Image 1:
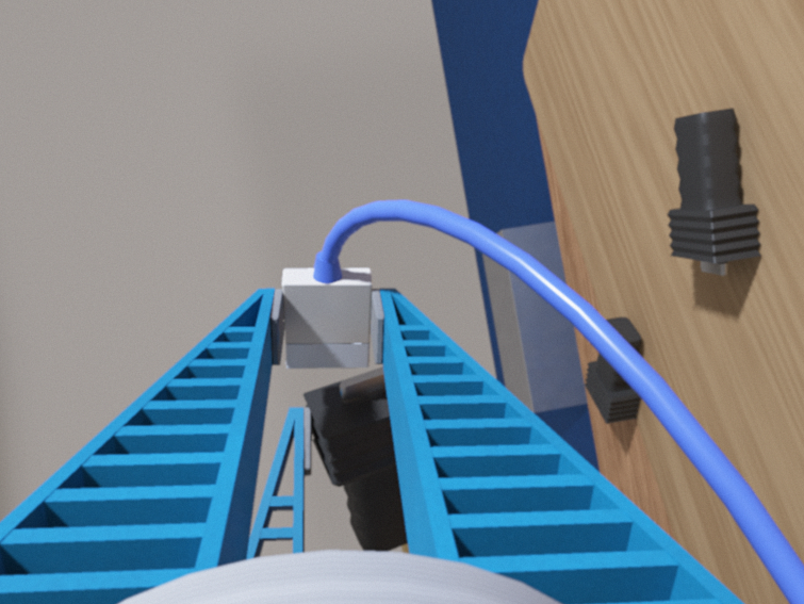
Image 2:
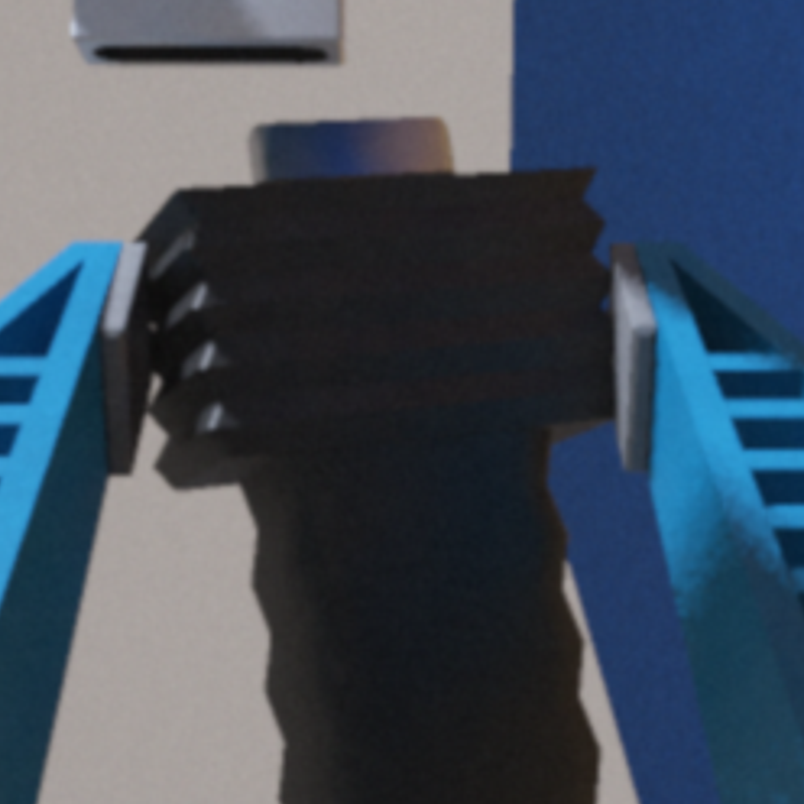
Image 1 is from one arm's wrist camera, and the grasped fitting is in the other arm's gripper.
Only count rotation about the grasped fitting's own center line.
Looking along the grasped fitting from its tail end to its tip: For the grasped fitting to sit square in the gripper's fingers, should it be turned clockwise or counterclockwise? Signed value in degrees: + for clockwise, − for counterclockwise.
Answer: -18

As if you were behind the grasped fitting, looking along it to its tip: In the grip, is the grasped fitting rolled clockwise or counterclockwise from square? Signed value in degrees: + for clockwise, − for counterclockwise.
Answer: +18

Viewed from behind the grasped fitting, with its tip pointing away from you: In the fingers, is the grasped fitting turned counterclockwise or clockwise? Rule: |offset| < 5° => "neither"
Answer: clockwise

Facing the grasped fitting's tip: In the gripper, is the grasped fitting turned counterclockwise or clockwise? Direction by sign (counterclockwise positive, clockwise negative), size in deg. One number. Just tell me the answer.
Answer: +18
